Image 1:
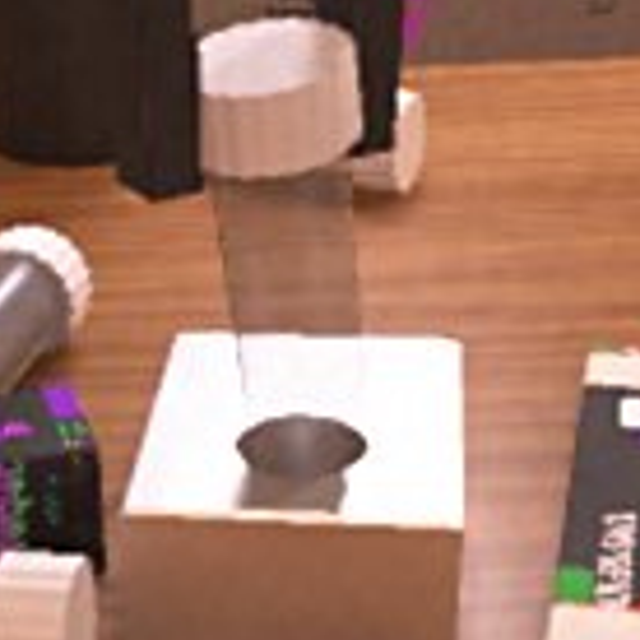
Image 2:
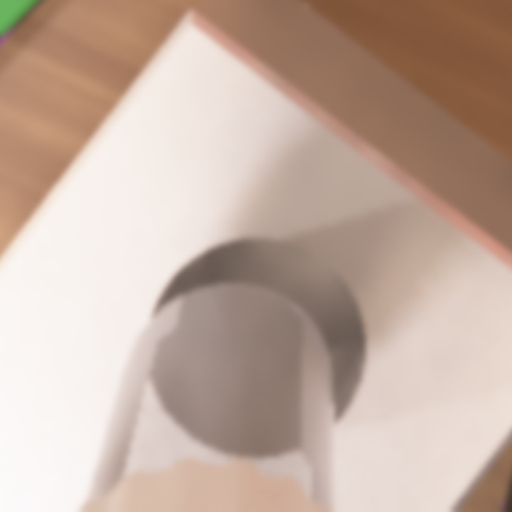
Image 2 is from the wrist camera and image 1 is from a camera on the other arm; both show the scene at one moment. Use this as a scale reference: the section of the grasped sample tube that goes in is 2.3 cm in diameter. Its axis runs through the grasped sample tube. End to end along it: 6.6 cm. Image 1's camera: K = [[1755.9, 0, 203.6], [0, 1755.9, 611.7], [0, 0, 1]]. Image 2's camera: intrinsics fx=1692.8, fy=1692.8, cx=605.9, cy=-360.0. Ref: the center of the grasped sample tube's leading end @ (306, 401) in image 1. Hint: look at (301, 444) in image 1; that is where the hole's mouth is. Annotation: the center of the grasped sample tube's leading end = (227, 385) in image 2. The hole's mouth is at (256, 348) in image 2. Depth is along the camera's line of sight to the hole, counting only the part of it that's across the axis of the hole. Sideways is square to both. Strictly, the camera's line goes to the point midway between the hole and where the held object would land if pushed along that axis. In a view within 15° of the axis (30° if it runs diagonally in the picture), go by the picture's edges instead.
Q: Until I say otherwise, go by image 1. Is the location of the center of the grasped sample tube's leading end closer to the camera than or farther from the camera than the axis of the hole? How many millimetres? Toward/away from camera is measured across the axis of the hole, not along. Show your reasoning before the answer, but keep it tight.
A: Image 1: tip at (306, 401), hole at (301, 444)
Image 2: tip at (227, 385), hole at (256, 348)
Let g be the gap along the axis, d the offset away from image 1's camera, and s the offset to the right in image 1
s ≈ 0.8 mm
In image 1 it looks 7.8 mm out along the axis: 0.89 g + 0.46 d = 7.8
In image 2 it looks 4.7 mm out along the axis: 0.42 g + 0.9 d - 0.12 s = 4.7
Solving: g = 7.9 mm, d = 1.6 mm
So: 1.6 mm farther

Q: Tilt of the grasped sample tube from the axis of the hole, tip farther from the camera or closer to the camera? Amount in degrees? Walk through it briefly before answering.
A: If it were straight, the grasped sample tube would be seen about 64° from end-on
It's seen about 56° from end-on
Its back end leans 64 - 56 = 8° closer to the camera, so its tip points farther from the camera
So: 8 deg farther

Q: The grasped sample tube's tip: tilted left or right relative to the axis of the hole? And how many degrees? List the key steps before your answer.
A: Tip at (306, 401)
50 mm back along its center line: (275, 148)
If it were straight, that would be at (311, 131)
The difference has a component of 35.5 px left
At about 6.05 px/mm, that's 35.5 / 6.05 = 5.9 mm
Its back end leans asin(5.9 / 50) = 7° that way, so its tip points right
So: 7 deg right

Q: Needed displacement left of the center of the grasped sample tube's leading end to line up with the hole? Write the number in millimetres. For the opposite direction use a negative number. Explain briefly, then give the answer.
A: Tip at (306, 401), hole at (301, 444)
Gap along the axis ≈ 8.0 mm
Pushed straight in, it lands at (306, 440)
Its miss has a component of 4.5 px right
Scale that way ≈ 5.43 px/mm
Offset = 4.5 / 5.43 = 0.8 mm
So: +0.8
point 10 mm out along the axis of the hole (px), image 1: (302, 395)
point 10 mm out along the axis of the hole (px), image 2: (237, 386)
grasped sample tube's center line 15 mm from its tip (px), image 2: (219, 443)
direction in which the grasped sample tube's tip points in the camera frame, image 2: [-0.17, 0.04, 0.98]
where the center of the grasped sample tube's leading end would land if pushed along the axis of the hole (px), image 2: (242, 355)

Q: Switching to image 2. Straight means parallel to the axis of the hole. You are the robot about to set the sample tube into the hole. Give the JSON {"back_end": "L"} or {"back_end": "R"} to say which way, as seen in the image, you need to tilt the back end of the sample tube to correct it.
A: {"back_end": "L"}

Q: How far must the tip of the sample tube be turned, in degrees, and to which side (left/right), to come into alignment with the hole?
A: 8 degrees, right
